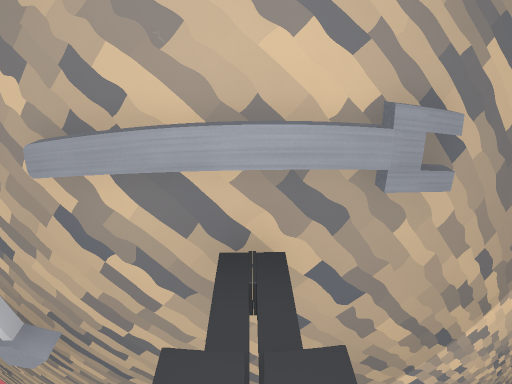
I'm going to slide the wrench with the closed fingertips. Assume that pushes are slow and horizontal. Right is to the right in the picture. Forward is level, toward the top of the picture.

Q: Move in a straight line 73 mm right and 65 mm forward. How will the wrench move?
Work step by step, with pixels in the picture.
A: The push goes from (252, 267) to (430, 127).
In the picture, it goes mostly right.
The center of mass is at (256, 144).
The push's line passes below the center of mass.
Pushing right, below the center of mass, turns it counterclockwise.
Answer: It slides, and turns counterclockwise by about 20° (seen from above).
